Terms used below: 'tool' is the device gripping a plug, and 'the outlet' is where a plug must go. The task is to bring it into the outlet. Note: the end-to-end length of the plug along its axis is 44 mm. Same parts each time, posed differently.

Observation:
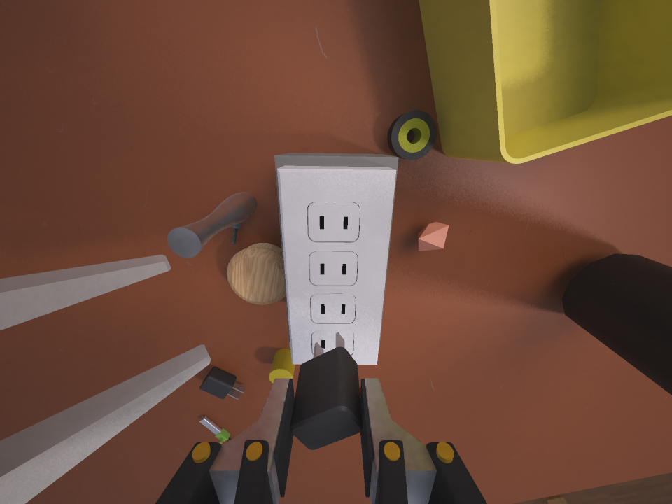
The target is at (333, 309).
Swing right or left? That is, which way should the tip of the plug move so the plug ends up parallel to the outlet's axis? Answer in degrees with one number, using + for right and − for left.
-1

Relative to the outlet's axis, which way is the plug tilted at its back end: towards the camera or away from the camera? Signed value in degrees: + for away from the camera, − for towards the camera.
0

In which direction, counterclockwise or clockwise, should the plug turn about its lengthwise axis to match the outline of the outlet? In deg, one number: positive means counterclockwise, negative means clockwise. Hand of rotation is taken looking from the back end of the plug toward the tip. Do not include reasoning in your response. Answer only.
-32

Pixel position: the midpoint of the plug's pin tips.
(329, 341)

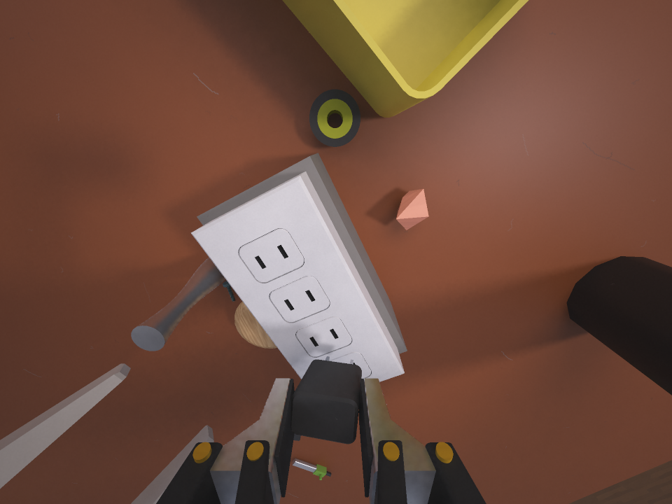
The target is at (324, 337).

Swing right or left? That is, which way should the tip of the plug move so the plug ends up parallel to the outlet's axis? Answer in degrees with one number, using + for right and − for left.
-9

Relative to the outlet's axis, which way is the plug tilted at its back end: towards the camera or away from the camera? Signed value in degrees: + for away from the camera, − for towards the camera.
-23

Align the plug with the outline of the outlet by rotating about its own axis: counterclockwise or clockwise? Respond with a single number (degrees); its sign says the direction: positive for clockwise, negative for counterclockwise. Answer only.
-29

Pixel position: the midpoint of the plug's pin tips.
(339, 363)

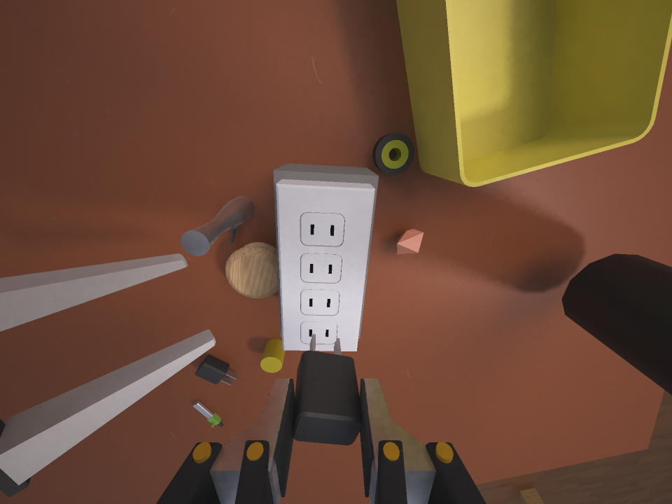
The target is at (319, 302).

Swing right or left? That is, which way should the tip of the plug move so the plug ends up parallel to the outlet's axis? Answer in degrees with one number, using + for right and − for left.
2

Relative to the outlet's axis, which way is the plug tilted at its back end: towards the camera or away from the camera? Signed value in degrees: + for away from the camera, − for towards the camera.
1

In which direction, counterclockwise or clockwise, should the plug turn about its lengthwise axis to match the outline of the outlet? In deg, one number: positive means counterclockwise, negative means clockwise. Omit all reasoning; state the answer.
13

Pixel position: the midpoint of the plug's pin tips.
(324, 340)

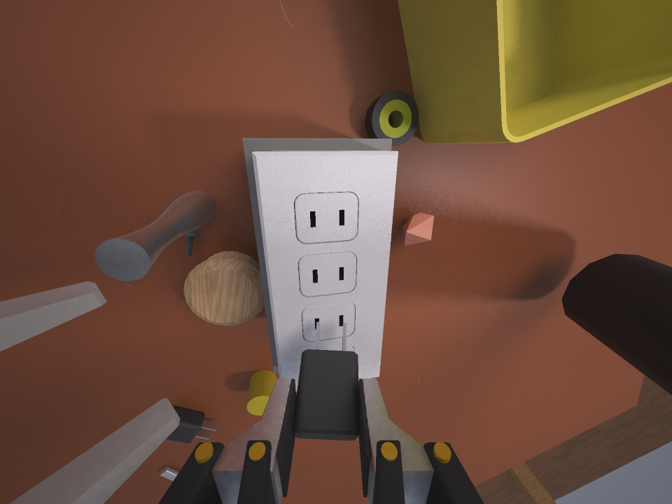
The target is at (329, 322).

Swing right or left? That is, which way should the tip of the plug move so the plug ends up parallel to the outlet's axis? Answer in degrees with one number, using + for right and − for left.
-17

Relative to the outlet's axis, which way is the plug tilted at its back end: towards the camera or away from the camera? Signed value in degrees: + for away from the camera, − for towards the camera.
21

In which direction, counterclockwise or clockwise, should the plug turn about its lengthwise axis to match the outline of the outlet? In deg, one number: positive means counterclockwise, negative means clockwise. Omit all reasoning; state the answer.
0

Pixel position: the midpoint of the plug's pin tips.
(331, 325)

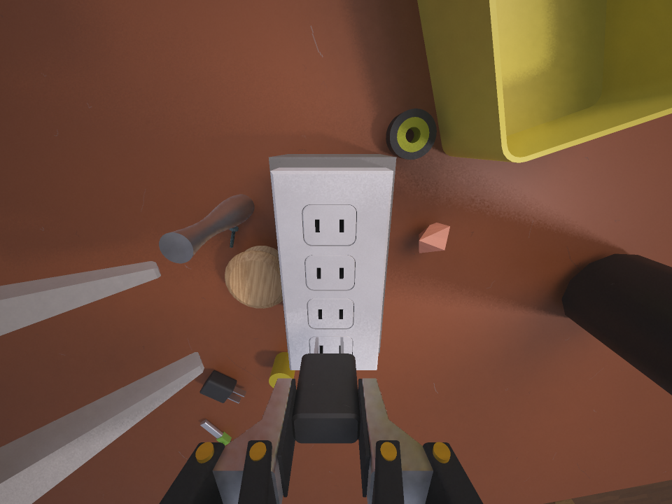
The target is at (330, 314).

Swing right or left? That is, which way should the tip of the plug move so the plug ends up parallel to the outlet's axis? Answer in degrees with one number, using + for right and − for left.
0

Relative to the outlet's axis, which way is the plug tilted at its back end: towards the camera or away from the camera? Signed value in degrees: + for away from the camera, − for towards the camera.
0

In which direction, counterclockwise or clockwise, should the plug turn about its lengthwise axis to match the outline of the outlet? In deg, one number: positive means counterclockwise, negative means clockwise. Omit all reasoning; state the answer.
0

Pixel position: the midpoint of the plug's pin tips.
(329, 341)

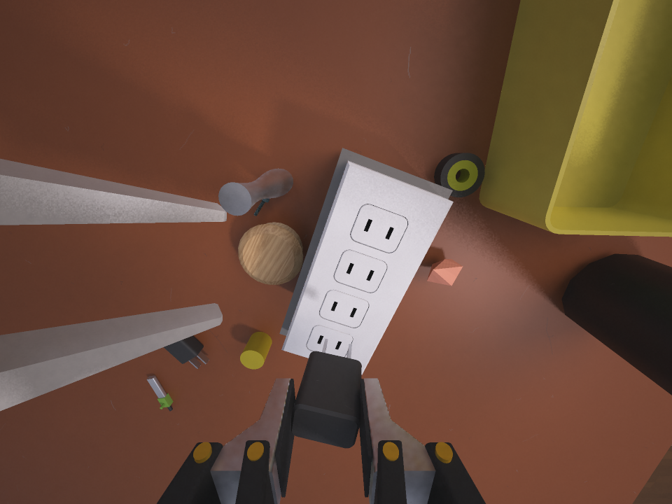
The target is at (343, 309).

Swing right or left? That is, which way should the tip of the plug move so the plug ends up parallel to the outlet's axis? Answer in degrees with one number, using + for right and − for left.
-4

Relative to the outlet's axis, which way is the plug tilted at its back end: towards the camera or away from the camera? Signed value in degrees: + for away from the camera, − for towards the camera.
-3

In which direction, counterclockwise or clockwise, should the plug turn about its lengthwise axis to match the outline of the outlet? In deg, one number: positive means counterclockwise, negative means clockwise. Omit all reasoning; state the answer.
-10

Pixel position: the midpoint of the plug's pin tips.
(337, 345)

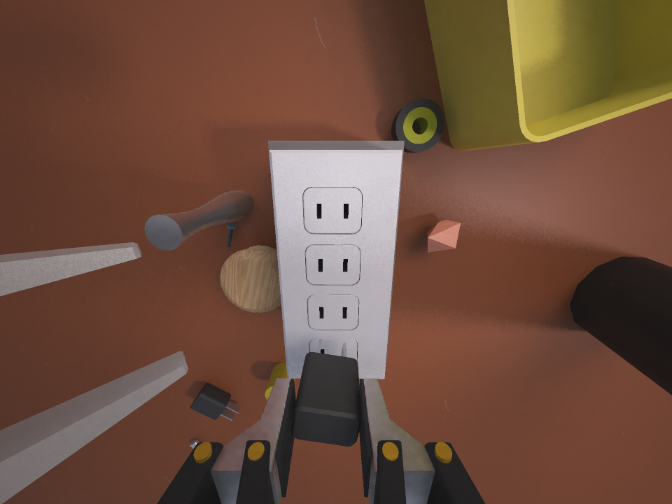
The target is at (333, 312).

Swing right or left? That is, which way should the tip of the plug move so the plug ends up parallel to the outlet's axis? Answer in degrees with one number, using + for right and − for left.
-1

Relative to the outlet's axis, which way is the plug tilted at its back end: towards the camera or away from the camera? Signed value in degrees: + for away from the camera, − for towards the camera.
0

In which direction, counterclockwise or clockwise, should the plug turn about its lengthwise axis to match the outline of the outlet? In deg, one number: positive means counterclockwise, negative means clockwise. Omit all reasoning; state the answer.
9

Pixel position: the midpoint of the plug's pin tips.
(331, 345)

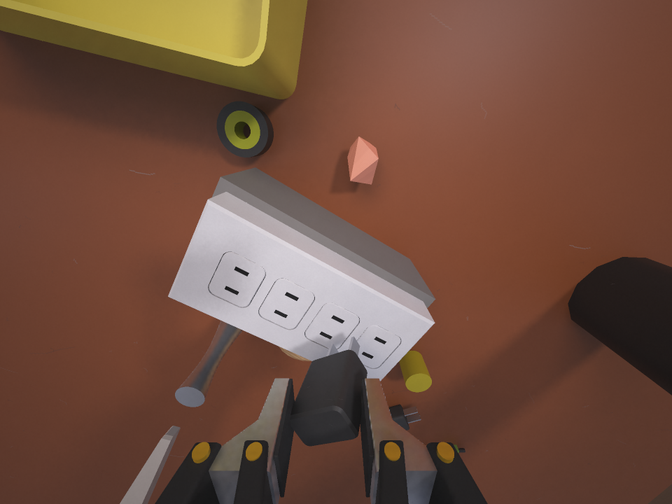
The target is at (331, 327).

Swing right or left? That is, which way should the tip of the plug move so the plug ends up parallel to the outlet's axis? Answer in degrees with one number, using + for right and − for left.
-13

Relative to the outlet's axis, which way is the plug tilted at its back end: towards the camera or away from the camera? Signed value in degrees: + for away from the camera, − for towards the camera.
-3

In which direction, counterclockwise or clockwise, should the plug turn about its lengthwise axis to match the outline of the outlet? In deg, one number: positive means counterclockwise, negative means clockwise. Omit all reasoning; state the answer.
28

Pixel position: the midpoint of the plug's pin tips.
(345, 344)
